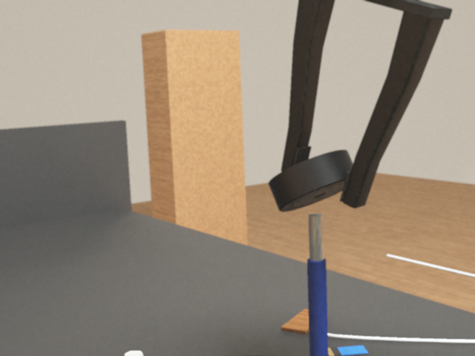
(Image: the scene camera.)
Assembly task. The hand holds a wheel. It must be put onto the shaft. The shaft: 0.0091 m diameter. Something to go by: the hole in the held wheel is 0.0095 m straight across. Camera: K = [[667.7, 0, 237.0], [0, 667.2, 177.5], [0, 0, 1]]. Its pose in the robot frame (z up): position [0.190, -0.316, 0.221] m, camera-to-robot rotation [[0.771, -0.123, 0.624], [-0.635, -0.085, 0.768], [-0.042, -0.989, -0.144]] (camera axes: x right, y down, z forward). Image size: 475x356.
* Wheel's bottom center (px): (319, 195)
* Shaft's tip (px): (315, 215)
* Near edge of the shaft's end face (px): (315, 216)
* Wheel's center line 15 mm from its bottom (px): (310, 174)
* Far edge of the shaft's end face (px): (315, 213)
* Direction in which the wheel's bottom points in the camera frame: [0.36, 0.91, -0.20]
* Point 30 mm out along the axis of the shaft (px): (314, 169)
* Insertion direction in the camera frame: [0.04, 0.99, 0.14]
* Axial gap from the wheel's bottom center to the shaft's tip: 13.3 mm
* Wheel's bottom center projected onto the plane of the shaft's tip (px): (320, 216)
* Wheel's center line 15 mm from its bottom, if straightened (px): (318, 172)
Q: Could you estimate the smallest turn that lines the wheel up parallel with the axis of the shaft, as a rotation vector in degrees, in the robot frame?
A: [27, 2, 0]
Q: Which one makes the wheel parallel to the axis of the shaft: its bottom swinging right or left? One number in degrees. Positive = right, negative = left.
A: -21
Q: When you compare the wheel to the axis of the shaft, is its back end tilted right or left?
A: Left
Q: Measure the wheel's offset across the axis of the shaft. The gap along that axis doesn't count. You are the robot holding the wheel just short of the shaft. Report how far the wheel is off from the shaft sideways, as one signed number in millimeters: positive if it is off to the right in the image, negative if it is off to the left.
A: +2.9 mm
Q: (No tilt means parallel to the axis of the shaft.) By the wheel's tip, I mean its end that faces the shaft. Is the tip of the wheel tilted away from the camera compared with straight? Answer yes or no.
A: no
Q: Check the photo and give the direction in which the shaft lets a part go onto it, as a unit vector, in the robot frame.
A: [0.00, 0.00, -1.00]
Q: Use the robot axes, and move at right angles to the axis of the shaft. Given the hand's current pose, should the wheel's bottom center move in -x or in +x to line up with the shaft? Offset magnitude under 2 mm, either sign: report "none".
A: none
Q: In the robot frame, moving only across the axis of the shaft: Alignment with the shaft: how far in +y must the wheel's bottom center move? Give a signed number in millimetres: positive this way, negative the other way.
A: 4.7
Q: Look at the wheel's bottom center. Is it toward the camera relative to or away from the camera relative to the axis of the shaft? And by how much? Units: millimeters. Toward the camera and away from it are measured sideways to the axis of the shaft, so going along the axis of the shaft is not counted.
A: Can't tell exactly from this view: probably between 7.0 mm toward and 6.0 mm away. I'd look again from closer, or from another side.
